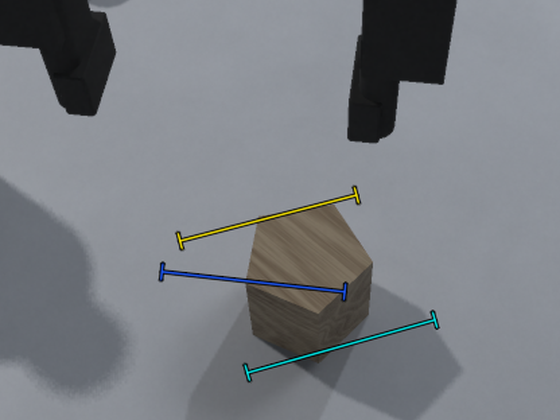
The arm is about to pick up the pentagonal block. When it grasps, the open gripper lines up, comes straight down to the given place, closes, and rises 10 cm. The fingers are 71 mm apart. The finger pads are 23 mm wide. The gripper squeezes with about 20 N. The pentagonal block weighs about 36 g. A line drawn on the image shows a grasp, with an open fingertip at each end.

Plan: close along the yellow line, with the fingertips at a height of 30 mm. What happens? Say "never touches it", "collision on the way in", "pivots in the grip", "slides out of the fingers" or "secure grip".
secure grip
